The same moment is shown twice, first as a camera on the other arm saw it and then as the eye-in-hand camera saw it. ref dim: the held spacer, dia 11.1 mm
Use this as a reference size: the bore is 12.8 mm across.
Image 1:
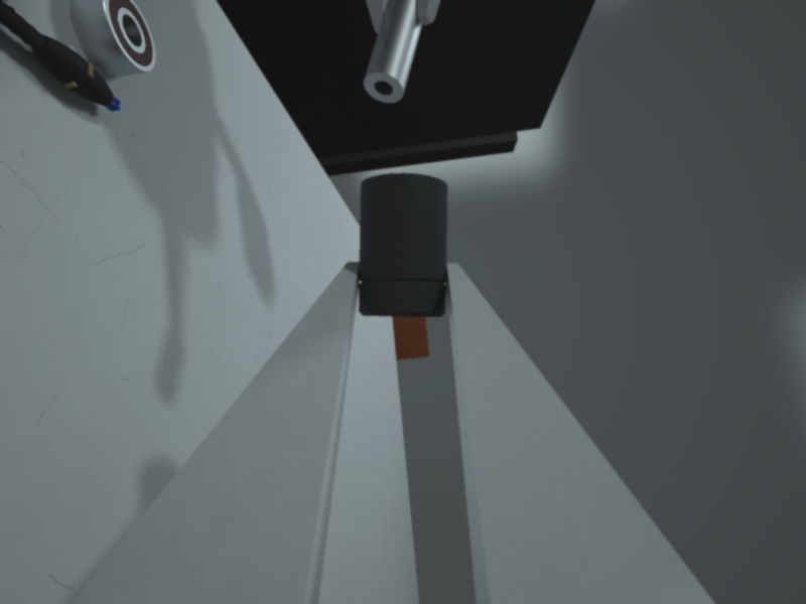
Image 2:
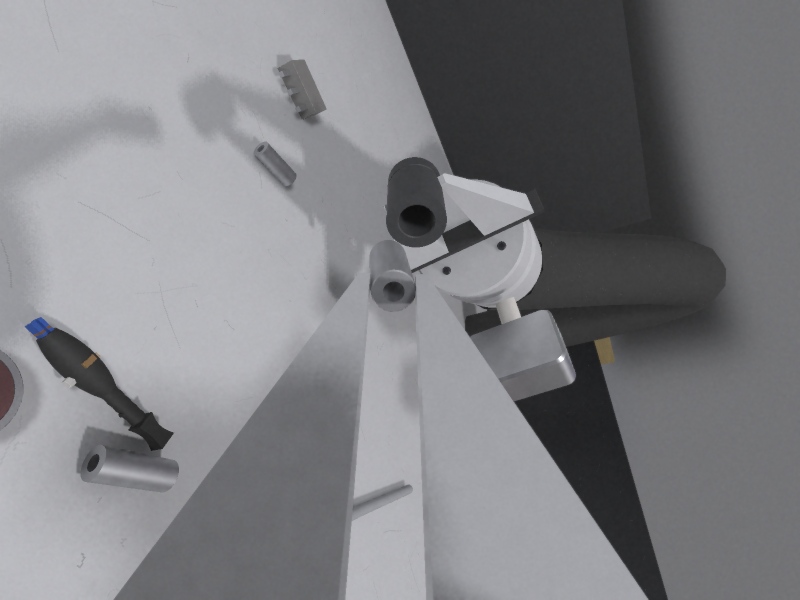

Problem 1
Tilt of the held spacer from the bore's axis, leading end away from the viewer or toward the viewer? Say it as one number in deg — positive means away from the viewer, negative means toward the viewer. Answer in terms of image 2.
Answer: +17

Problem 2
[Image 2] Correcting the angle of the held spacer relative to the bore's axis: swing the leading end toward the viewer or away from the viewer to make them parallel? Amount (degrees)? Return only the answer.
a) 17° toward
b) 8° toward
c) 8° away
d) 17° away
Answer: a

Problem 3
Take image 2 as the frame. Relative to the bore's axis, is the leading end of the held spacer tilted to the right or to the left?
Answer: left

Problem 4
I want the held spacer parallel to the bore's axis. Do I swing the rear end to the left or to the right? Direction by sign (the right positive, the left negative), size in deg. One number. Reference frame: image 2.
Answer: -5

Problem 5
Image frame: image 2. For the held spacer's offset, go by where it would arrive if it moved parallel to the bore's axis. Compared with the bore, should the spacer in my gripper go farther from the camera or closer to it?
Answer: It should go farther from the camera.

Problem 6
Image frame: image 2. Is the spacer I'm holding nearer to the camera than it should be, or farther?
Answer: It's nearer than it should be.
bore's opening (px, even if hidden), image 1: (404, 186)
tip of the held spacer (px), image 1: (383, 88)
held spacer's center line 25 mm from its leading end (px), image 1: (404, 14)
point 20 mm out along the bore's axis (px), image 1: (405, 107)
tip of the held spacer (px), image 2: (387, 257)
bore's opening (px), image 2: (416, 221)
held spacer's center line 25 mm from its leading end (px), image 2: (393, 288)
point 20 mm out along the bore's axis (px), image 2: (418, 253)
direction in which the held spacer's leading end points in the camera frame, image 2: [-0.08, -0.41, 0.91]
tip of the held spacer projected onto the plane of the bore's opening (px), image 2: (389, 210)
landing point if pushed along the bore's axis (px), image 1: (381, 195)
